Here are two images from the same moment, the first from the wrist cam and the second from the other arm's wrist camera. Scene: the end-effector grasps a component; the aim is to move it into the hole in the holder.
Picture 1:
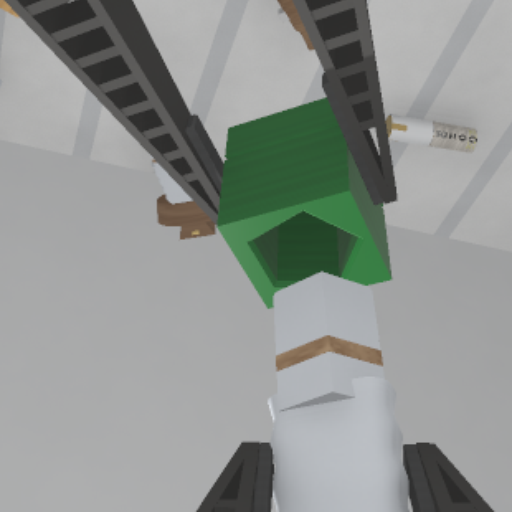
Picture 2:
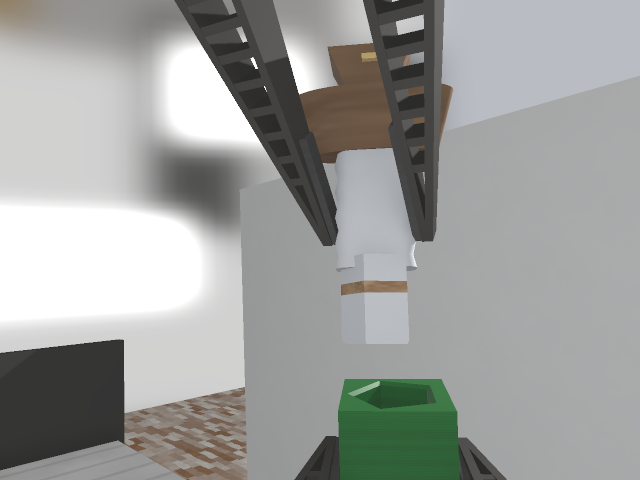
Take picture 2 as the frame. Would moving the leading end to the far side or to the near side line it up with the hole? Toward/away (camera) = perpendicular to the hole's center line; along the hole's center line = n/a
far side
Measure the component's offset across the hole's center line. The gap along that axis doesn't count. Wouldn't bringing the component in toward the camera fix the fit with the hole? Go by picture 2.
No
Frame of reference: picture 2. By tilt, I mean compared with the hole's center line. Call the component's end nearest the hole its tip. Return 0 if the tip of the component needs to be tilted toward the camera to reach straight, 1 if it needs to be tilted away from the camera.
1
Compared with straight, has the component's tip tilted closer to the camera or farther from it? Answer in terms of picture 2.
Closer to the camera.
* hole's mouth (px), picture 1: [306, 253]
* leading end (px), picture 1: [322, 297]
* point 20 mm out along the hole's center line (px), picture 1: [306, 334]
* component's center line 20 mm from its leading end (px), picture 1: [332, 401]
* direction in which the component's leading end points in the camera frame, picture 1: [0.00, -0.73, 0.68]
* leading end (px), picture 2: [378, 343]
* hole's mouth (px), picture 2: [394, 393]
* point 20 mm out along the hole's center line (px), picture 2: [391, 317]
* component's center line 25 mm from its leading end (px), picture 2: [375, 248]
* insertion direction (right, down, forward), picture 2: [0.03, 1.00, 0.00]
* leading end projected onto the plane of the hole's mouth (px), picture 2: [380, 395]
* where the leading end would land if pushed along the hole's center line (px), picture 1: [320, 244]
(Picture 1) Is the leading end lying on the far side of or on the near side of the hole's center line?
near side
